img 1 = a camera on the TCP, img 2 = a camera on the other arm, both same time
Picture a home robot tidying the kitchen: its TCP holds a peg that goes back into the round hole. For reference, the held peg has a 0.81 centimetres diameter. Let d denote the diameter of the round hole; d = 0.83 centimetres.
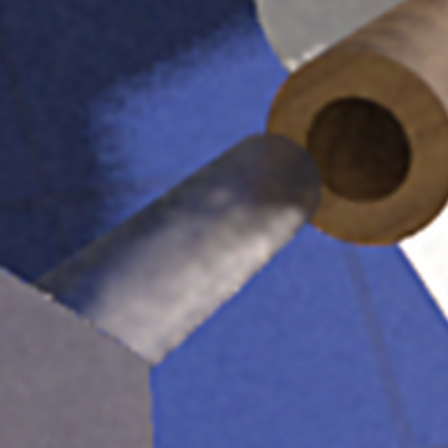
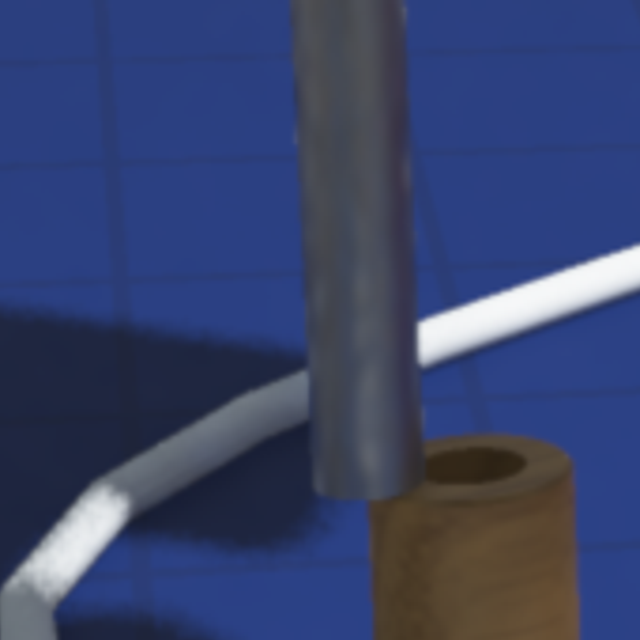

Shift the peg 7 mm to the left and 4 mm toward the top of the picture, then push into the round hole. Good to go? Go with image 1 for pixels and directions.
Not yet. That move goes the wrong way. Shift the peg 7 mm to the right and 4 mm toward the top of the picture. Then guide it straight in.
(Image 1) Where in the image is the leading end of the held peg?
[271, 183]
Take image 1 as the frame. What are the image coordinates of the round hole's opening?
[357, 149]
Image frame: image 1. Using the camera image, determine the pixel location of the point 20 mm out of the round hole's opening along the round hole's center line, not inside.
[270, 226]
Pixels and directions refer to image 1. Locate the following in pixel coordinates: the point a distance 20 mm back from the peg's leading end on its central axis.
[171, 263]
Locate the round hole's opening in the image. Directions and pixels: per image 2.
[470, 466]
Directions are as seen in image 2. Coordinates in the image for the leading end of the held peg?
[369, 481]
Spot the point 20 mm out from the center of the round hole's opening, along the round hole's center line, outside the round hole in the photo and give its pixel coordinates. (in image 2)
[459, 203]
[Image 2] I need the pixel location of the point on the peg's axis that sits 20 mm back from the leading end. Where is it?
[357, 215]
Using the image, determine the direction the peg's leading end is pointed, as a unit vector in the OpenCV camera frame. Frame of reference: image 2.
[0.00, 0.98, 0.20]
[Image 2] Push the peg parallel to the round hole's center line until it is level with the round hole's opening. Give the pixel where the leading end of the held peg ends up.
[369, 483]
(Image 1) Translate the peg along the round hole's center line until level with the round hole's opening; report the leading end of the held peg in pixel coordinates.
[272, 182]
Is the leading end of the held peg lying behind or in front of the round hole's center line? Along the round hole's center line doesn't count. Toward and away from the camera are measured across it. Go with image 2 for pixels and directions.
In front
